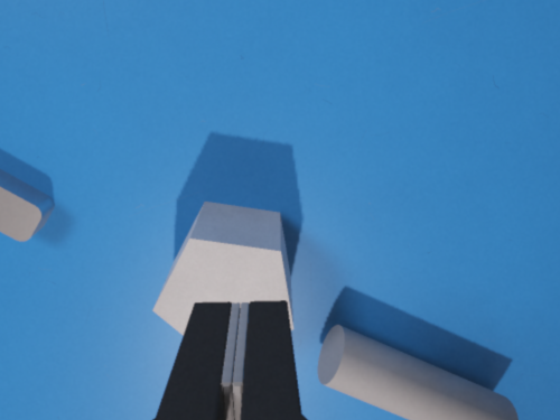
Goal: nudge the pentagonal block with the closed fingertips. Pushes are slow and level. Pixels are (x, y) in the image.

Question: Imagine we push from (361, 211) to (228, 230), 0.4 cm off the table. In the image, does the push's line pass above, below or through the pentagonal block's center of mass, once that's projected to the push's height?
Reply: Above it

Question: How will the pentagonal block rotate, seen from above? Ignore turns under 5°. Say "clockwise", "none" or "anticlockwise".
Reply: anticlockwise
